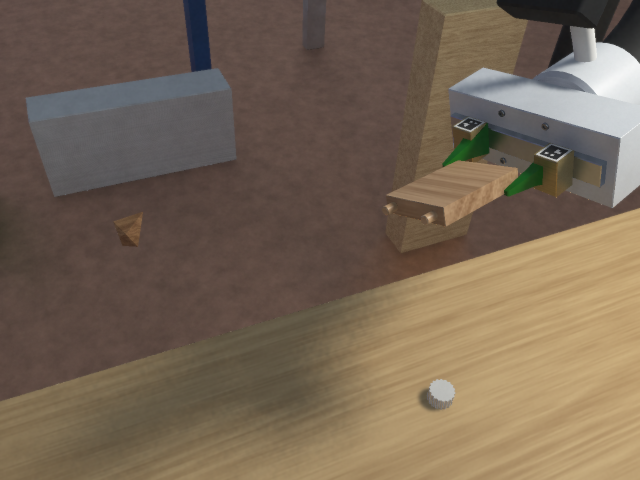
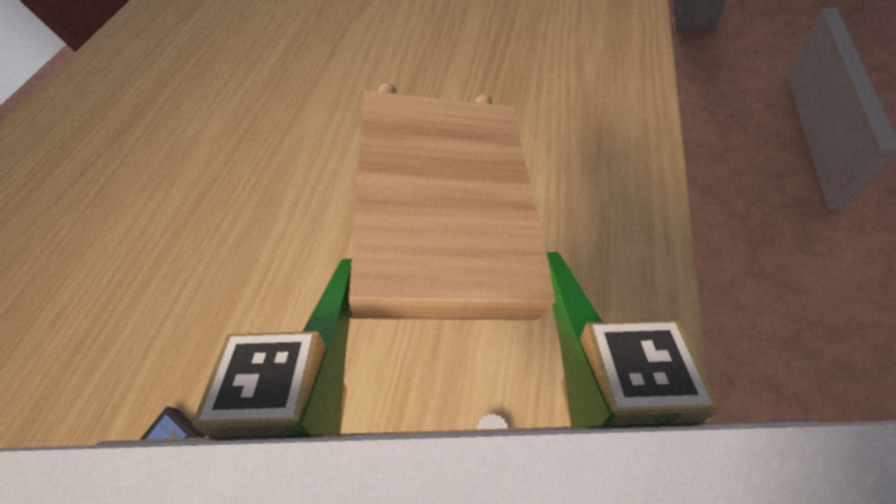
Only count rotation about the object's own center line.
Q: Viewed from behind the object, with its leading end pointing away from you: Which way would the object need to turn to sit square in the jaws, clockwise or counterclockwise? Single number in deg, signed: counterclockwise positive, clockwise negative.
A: 12
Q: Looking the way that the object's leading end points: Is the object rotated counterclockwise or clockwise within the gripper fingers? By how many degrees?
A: Clockwise, 12°
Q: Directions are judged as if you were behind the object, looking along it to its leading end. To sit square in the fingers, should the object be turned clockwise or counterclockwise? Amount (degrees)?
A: Counterclockwise, 12°
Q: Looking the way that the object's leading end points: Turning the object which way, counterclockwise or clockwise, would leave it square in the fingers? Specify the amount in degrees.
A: Counterclockwise, 12°
